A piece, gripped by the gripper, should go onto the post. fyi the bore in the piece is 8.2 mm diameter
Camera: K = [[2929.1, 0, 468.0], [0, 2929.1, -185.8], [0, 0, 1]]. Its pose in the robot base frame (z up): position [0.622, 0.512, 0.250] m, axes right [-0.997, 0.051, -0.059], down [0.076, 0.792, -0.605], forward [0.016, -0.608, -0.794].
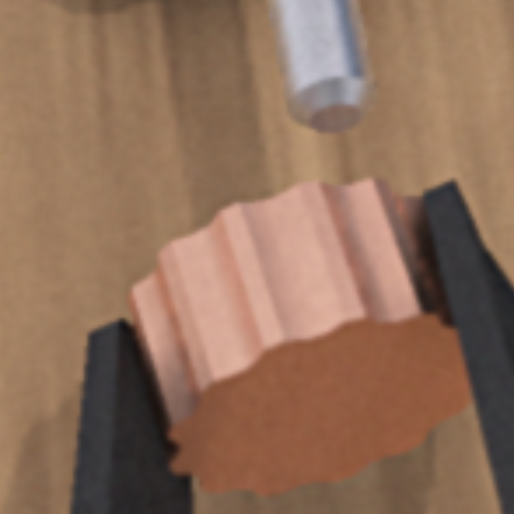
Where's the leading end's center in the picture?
[285, 274]

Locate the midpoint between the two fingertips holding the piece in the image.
[303, 307]

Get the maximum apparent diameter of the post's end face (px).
53

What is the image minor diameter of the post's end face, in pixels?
28

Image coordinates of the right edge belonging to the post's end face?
[362, 113]

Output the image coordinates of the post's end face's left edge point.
[309, 123]

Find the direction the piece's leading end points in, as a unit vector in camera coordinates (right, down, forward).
[-0.32, -0.75, 0.59]

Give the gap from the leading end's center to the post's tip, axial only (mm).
10.1

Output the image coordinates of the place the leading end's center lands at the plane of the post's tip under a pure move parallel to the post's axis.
[267, 173]

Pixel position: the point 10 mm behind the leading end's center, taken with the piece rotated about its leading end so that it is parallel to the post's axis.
[303, 378]

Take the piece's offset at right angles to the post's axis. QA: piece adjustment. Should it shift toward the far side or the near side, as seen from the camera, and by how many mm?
Near side, 6.8 mm

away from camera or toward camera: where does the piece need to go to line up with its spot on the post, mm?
toward camera, 6.8 mm

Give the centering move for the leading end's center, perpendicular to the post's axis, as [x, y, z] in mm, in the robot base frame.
[-6.6, -0.9, 6.7]

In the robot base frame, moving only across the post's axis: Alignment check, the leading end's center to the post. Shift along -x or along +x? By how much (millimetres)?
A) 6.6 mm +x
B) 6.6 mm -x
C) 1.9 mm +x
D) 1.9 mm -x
B

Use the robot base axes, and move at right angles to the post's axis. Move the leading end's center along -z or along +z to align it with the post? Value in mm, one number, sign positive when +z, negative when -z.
6.7

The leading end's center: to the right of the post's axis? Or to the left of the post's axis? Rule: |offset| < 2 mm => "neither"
left

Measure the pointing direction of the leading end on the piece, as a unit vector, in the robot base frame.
[0.27, -0.96, 0.01]

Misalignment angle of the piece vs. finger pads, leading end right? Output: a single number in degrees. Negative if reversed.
0

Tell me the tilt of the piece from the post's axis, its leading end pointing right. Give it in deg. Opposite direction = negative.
-8

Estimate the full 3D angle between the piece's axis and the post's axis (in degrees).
8
